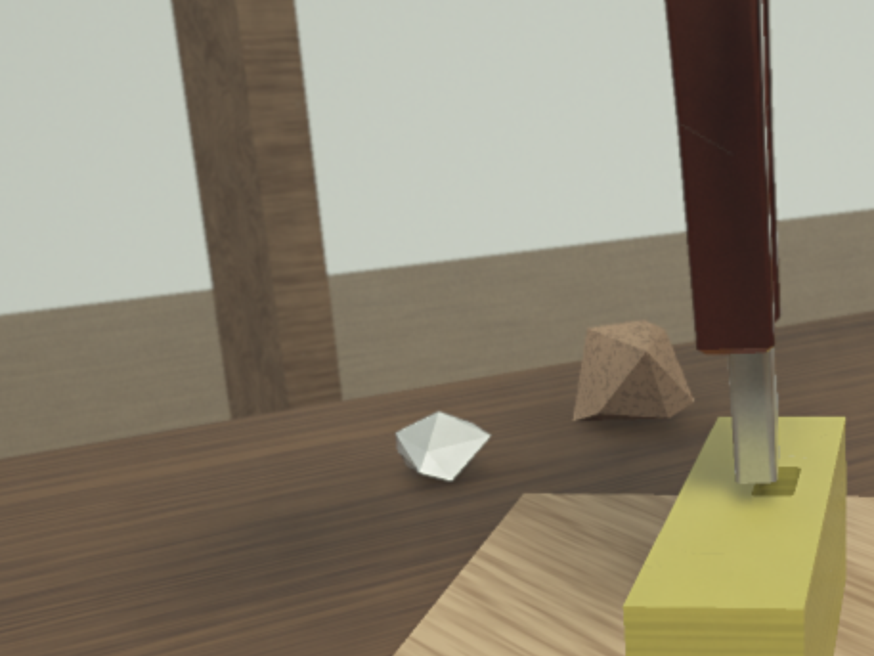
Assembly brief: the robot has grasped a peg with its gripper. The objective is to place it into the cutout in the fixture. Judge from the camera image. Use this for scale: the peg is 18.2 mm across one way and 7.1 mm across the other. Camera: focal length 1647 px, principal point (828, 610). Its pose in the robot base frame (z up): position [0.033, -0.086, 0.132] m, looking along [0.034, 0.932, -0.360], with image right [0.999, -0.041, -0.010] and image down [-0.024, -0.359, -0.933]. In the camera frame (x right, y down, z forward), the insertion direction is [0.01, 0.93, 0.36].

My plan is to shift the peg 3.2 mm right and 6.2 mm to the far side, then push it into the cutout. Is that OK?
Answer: No. Twist the peg 3 degrees clockwise, as seen from its rear end. Then make that move, and push it straight in.

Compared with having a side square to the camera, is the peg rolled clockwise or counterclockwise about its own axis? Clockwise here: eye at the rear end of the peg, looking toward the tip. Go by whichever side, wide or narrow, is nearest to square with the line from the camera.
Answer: clockwise

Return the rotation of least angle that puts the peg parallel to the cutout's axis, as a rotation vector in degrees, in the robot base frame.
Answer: [0, 2, 0]

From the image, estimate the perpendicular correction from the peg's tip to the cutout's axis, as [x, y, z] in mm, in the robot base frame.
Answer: [3.2, 6.2, 0.0]

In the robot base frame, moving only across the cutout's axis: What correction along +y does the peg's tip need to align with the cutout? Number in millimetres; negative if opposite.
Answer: 6.2
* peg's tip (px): (758, 467)
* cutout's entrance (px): (776, 481)
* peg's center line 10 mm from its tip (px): (755, 411)
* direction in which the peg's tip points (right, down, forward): [0.04, 0.93, 0.36]
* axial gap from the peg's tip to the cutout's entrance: 4.3 mm
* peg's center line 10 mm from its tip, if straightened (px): (756, 411)
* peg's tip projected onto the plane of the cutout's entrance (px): (759, 491)
